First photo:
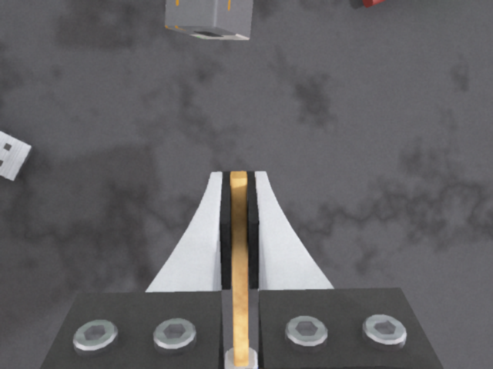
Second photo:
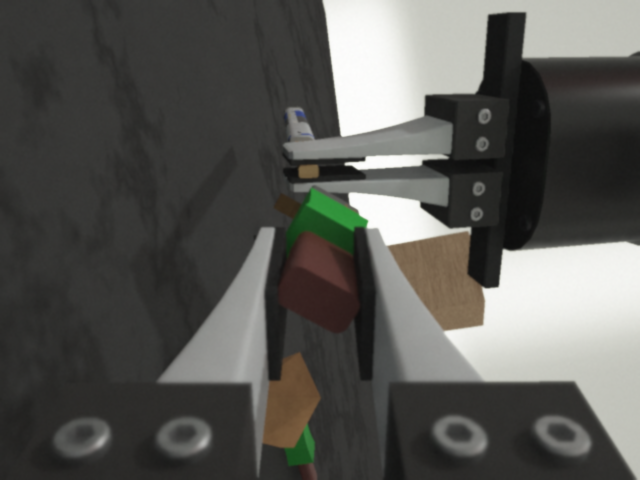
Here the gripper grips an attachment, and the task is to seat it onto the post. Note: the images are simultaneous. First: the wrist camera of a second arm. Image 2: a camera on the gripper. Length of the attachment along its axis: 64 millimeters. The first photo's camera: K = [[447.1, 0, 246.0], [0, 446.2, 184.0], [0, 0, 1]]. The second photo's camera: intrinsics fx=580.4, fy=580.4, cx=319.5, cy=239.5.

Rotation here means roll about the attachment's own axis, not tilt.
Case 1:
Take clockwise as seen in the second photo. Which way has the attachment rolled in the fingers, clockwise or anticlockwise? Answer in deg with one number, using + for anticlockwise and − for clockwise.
-29

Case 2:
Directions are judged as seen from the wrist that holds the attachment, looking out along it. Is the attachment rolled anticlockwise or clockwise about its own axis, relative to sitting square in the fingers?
Clockwise

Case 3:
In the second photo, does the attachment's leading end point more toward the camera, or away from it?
Away
